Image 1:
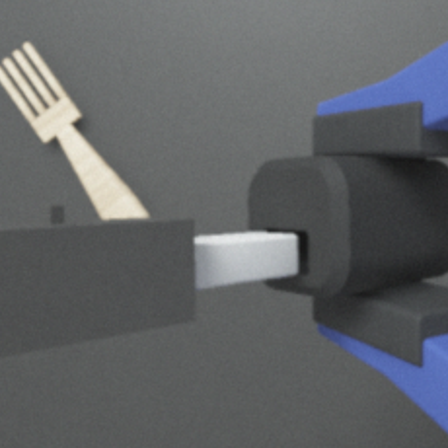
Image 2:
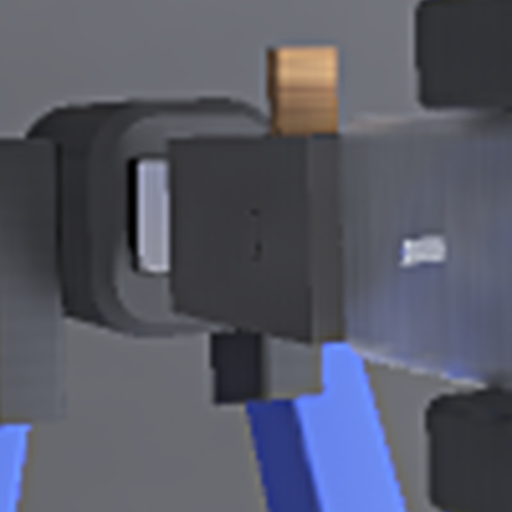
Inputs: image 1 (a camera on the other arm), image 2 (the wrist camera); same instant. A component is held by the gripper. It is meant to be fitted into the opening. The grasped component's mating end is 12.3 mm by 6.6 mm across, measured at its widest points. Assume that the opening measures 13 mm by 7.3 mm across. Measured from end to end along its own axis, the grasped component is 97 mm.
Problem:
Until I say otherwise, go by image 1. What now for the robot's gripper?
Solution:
It's lined up and straight, so push it straight in.
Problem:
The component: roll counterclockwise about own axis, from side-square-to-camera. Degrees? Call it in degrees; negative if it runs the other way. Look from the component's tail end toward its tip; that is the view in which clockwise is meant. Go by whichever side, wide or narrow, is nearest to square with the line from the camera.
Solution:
-7
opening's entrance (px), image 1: (284, 251)
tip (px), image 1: (277, 252)
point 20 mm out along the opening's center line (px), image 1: (177, 263)
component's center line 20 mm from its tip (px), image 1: (167, 264)
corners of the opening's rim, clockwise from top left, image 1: (263, 229), (307, 232), (307, 275), (263, 269)
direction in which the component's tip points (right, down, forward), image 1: [0.72, 0.01, 0.70]
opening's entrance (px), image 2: (160, 213)
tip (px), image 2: (165, 213)
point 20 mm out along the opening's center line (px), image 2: (226, 219)
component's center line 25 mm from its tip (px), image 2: (250, 222)
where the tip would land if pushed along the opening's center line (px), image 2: (160, 213)
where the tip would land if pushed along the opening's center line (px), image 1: (284, 251)
